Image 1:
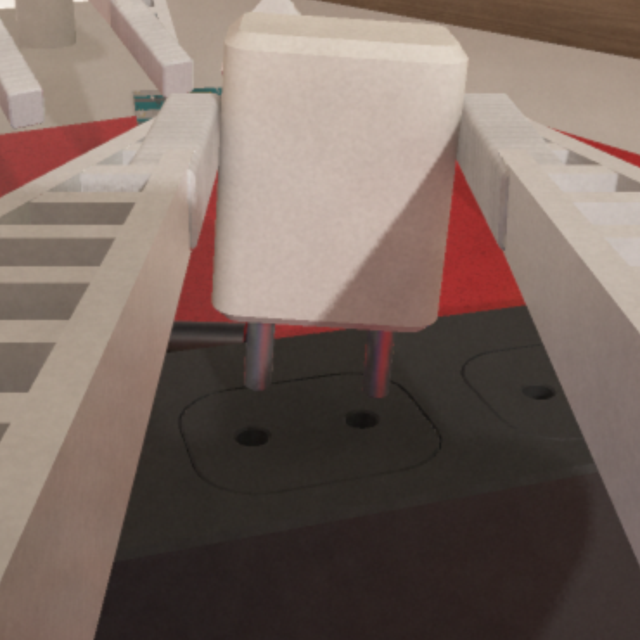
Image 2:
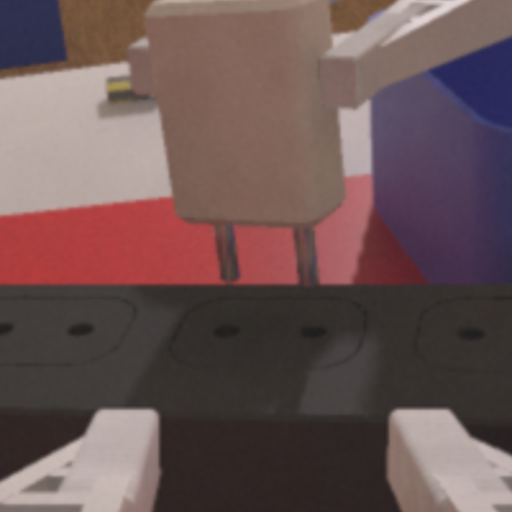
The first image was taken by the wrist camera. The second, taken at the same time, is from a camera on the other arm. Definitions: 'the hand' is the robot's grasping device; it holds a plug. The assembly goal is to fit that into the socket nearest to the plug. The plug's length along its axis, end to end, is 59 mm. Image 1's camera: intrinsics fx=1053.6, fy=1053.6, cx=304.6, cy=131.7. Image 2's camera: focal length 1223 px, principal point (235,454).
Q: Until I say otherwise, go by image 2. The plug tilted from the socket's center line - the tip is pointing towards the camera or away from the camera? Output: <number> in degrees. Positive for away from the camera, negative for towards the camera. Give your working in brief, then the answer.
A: Tip at (269,282)
50 mm back along its center line: (239,42)
If it were straight, that would be at (249,45)
The difference has a component of 5.3 px away from the camera
At about 1.36 px/mm, that's 5.3 / 1.36 = 3.9 mm
Its back end leans asin(3.9 / 50) = 4° that way, so its tip points towards the camera
Answer: -4
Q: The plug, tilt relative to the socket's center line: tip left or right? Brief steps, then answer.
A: Tip at (269,282)
50 mm back along its center line: (239,42)
If it were straight, that would be at (249,45)
The difference has a component of 9.7 px left
At about 5.16 px/mm, that's 9.7 / 5.16 = 1.9 mm
Its back end leans asin(1.9 / 50) = 2° that way, so its tip points right
Answer: right
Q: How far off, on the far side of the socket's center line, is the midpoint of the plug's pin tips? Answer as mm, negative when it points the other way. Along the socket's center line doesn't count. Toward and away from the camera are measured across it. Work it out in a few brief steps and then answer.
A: Image 2: tip at (269,282), socket at (269,331)
Image 1: tip at (316,389), socket at (308,427)
Let g be the gap along the axis, d the offset away from image 2's camera, and s the offset to the right in image 2
s ≈ 0.9 mm
In image 2 it looks 10.3 mm out along the axis: 0.89 g + 0.46 d = 10.3
In image 1 it looks 5.9 mm out along the axis: 0.86 g - 0.45 d - 0.24 s = 5.9
Solving: g = 9.4 mm, d = 4.3 mm
Answer: +4.3
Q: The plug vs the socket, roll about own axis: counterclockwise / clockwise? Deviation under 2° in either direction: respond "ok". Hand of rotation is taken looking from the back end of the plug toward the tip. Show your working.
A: Across its tip, its midline runs from (222,279) to (318,285)
Matched to the socket, that would run from (217,285) to (322,279)
So it's rolled about 17° clockwise
Answer: clockwise
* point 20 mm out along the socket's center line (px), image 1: (308,317)
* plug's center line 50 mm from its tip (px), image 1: (341,90)
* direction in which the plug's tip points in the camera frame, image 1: [-0.07, 0.95, 0.31]
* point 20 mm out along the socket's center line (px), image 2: (261,245)
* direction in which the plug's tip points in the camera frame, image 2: [0.13, 0.87, 0.47]
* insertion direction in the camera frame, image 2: [0.09, 0.83, 0.54]
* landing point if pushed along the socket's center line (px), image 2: (272,321)
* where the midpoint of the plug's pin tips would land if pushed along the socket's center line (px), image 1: (316,441)
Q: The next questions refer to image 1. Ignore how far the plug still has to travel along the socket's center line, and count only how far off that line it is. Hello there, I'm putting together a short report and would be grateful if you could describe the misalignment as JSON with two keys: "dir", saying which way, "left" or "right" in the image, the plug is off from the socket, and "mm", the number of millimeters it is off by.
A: {"dir": "right", "mm": 1.3}
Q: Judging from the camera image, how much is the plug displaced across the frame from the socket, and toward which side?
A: 1.3 mm toward the right
